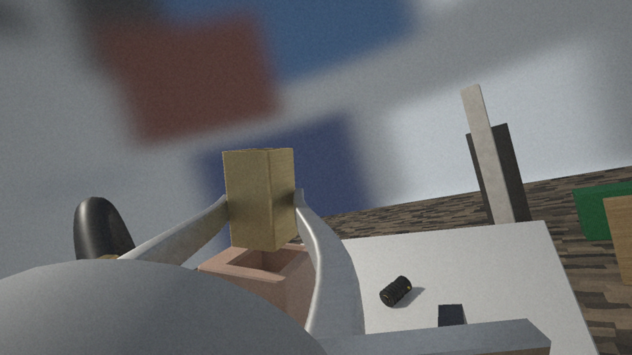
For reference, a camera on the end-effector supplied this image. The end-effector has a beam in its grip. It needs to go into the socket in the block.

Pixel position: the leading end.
(266, 239)
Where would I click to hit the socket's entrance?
(267, 255)
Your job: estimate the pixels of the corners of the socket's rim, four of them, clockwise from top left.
(230, 263), (260, 242), (301, 247), (277, 270)
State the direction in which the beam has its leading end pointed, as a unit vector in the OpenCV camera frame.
[0.04, 0.98, 0.17]
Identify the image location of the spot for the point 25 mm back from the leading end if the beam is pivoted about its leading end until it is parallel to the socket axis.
(262, 199)
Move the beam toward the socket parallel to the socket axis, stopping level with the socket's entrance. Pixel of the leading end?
(267, 255)
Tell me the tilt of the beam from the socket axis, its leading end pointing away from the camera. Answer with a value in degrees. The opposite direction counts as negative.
0
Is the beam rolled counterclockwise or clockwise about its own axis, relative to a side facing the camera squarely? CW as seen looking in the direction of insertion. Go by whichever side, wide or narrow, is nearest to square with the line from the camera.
Clockwise
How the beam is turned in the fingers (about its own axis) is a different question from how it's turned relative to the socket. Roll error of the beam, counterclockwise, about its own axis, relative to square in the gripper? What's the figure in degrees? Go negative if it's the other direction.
-24
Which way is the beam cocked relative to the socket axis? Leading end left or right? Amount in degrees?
0°
